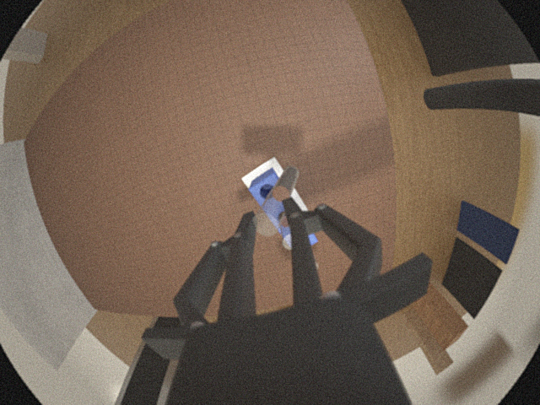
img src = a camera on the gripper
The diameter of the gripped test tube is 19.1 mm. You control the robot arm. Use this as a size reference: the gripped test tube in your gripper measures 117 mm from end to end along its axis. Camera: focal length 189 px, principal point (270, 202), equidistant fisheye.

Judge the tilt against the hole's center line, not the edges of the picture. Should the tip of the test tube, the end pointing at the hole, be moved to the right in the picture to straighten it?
No

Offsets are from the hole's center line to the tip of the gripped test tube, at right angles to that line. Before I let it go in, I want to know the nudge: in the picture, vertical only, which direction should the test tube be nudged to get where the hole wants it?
Down

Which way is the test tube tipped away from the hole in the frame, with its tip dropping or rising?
rising

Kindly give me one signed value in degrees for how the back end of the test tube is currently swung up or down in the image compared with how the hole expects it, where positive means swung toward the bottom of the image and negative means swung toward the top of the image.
+9°

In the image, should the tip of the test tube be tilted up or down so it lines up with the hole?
down

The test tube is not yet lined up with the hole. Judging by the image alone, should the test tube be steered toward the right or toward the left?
Toward the left

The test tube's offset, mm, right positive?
29 mm

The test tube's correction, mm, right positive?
-29 mm
